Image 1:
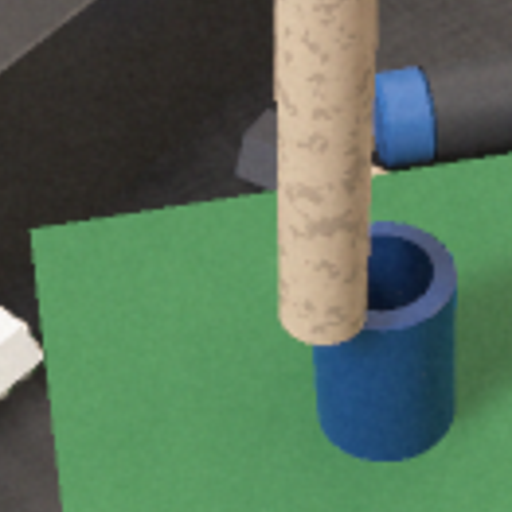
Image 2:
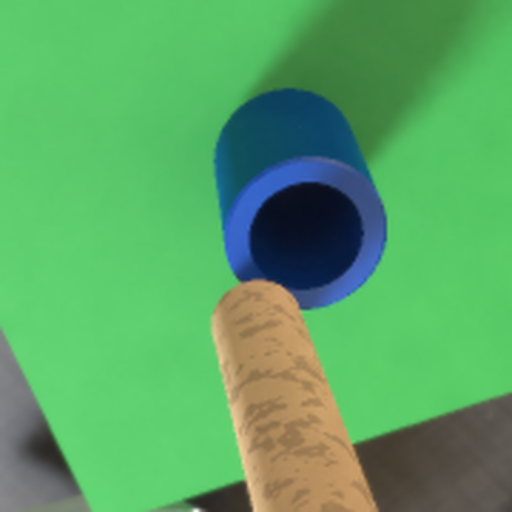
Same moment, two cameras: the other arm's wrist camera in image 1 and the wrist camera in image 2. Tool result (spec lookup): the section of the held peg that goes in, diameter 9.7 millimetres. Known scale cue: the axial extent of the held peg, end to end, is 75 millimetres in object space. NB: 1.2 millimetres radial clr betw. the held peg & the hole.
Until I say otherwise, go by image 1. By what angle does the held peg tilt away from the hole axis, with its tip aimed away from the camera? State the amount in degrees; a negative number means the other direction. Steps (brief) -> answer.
If it were straight, the held peg would be seen about 42° from end-on
It's seen about 43° from end-on
Its back end leans 43 - 42 = 1° farther from the camera, so its tip points closer to the camera
Answer: -1
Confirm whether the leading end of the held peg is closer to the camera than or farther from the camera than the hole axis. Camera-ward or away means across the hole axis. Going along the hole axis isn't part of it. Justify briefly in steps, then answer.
Image 1: tip at [322, 320], hole at [381, 272]
Image 2: tip at [254, 318], hole at [306, 237]
Let g be the gap along the axis, d the offset away from image 1's camera, and s the offset to the right in image 1
s ≈ -7.0 mm
In image 1 it looks -5.2 mm out along the axis: 0.68 g + 0.73 d + 0.02 s = -5.2
In image 2 it looks 6.9 mm out along the axis: 0.39 g - 0.92 d + 0.08 s = 6.9
Solving: g = 0.9 mm, d = -7.7 mm
Answer: closer
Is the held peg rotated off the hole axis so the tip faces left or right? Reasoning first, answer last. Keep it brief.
Tip at [322, 320]
30 mm back along its center line: [325, 116]
If it were straight, that would be at [308, 122]
The difference has a component of 16.6 px right
At about 9.95 px/mm, that's 16.6 / 9.95 = 1.7 mm
Its back end leans asin(1.7 / 30) = 3° that way, so its tip points left
Answer: left
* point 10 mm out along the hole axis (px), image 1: [379, 211]
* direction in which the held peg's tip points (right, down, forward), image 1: [-0.01, 0.64, 0.77]
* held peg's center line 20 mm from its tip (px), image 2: [279, 399]
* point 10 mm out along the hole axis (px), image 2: [316, 274]
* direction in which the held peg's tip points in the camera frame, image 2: [-0.04, -0.50, 0.87]
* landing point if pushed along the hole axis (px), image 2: [254, 315]
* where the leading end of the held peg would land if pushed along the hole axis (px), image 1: [323, 325]
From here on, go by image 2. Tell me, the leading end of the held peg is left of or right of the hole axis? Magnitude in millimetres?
7.2 mm left
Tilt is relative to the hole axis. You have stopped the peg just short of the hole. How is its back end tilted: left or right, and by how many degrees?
Right, 3°
